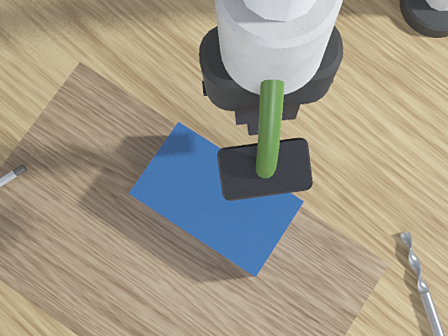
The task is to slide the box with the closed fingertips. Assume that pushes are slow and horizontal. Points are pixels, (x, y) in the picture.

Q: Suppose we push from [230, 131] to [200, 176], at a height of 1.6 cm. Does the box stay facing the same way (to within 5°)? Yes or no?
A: No
